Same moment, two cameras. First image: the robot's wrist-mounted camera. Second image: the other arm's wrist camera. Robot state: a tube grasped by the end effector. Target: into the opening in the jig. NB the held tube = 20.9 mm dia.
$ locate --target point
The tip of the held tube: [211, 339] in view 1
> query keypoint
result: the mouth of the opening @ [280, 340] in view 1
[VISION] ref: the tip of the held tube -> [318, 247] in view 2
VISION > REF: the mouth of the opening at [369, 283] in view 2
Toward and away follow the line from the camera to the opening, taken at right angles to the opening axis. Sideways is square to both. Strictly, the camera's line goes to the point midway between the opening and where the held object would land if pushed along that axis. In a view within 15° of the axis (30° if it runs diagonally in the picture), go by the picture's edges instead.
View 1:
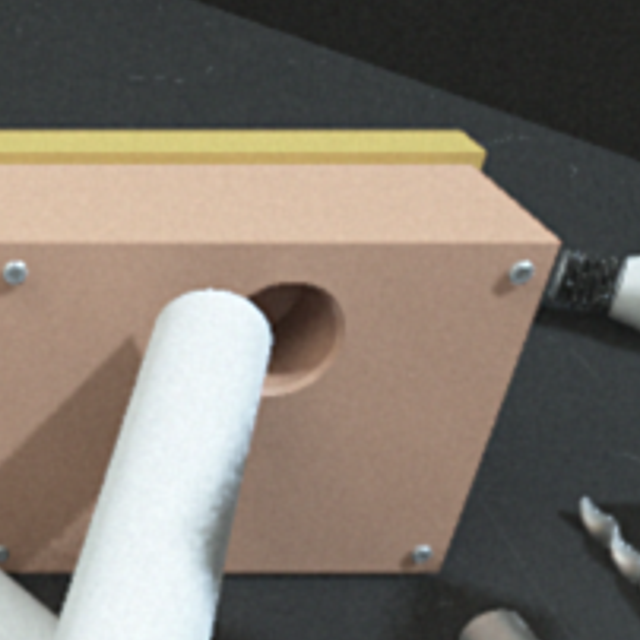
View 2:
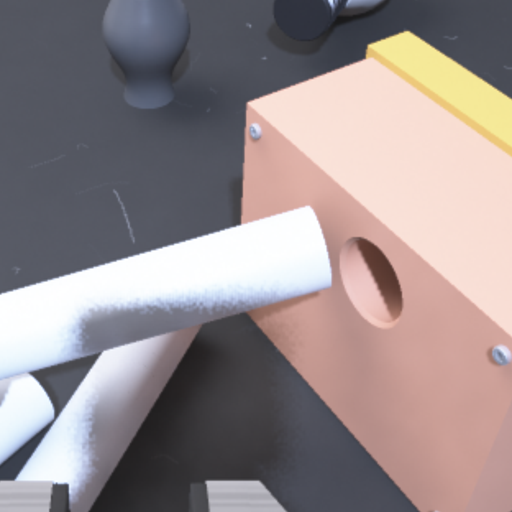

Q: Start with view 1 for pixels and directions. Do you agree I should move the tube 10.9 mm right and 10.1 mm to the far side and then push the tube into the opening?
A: No. Swing the tube's back end 21.5° right, pivoting on its tip. Then make that move, and guide it straight in.
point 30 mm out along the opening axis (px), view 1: [326, 424]
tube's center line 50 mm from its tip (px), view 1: [160, 531]
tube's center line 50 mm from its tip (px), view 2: [125, 301]
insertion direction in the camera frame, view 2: [0.88, -0.38, 0.27]
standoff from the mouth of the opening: 4.9 mm
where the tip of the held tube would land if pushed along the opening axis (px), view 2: [334, 240]
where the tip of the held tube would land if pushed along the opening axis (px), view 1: [205, 327]
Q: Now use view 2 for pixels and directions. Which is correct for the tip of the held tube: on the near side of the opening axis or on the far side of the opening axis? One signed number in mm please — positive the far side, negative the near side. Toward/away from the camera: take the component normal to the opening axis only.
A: 6.9
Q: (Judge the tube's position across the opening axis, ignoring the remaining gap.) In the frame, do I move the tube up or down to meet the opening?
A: down
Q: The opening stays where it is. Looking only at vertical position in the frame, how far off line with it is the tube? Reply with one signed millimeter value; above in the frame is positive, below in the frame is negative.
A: +13.1 mm
